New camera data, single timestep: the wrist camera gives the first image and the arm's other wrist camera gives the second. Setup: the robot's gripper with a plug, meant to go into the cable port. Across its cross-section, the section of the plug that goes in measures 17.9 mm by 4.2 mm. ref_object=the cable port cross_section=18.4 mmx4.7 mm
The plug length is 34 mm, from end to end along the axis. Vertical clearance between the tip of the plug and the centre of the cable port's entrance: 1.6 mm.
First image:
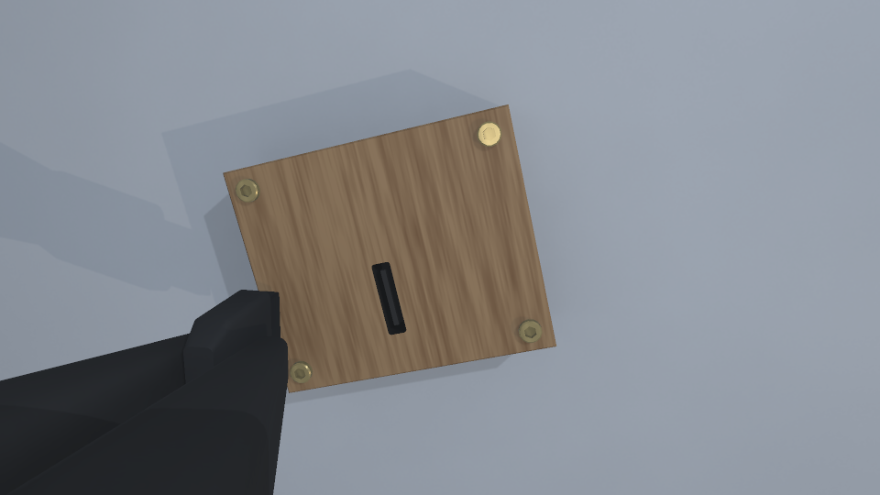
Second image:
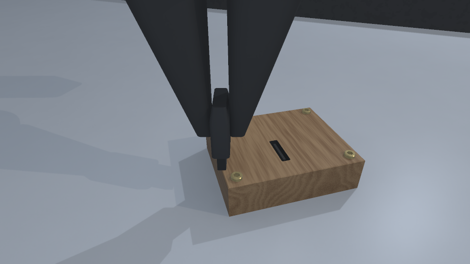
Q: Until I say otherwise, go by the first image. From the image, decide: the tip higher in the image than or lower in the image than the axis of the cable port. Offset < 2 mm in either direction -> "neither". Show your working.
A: Tip at [272, 325], cable port at [389, 298]
Gap along the axis ≈ 1.6 mm
Pushed straight in, it lands at [275, 322]
Its miss has a component of 27.7 px down in the image
Scale that way ≈ 3.82 px/mm
Offset = 27.7 / 3.82 = 7.3 mm
So: Lower
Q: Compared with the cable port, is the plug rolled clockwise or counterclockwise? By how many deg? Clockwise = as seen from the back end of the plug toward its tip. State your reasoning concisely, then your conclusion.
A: Across its tip, its midline runs from [271, 291] to [273, 357]
Matched to the cable port, that would run from [261, 291] to [282, 357]
So it's rolled about 16° clockwise
So: Clockwise, 16 degrees
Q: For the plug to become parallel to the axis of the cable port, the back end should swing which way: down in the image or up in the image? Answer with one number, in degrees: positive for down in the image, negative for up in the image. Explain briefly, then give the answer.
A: Tip at [272, 325]
10 mm back along its center line: [255, 340]
If it were straight, that would be at [254, 339]
The difference has a component of 1.3 px down in the image
At about 4.05 px/mm, that's 1.3 / 4.05 = 0.3 mm
Its back end leans asin(0.3 / 10) = 2° that way, so its tip points up in the image
So: -2
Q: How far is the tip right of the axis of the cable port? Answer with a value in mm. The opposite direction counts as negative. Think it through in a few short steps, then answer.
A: Tip at [272, 325], cable port at [389, 298]
Gap along the axis ≈ 1.6 mm
Pushed straight in, it lands at [275, 322]
Its miss has a component of 115.3 px left
Scale that way ≈ 3.89 px/mm
Offset = 115.3 / 3.89 = 29.6 mm
So: -29.6
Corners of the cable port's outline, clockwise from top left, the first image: [370, 265], [389, 261], [407, 332], [389, 335]
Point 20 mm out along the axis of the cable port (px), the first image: [369, 326]
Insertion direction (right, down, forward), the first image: [0.10, -0.21, 0.97]
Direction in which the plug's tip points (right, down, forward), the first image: [0.09, -0.24, 0.97]
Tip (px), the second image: [222, 158]
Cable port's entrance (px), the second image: [279, 150]
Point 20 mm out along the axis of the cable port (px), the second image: [282, 117]
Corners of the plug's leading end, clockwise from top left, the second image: [219, 147], [227, 147], [226, 170], [217, 170]
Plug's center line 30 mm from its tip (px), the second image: [220, 105]
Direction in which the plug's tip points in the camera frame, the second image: [0.00, 0.82, 0.58]
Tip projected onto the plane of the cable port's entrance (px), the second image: [222, 160]
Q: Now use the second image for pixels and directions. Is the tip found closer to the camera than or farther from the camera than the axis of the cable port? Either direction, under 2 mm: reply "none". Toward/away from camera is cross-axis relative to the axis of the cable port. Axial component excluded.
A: Closer
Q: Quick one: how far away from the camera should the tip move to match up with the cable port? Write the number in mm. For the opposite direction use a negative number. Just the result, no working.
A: 10.1
